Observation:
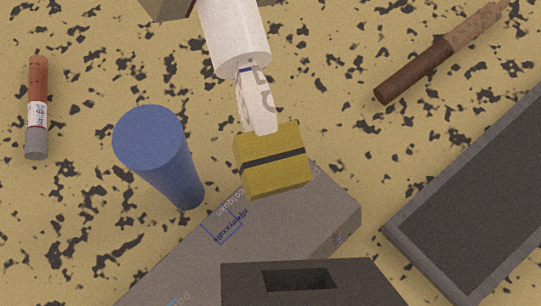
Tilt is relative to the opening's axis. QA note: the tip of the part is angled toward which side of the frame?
Right
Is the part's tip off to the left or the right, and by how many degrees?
The right, 15.6°
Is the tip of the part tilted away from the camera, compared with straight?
No
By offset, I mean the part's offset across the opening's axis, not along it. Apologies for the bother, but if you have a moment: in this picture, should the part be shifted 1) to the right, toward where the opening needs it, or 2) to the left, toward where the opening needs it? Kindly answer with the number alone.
1
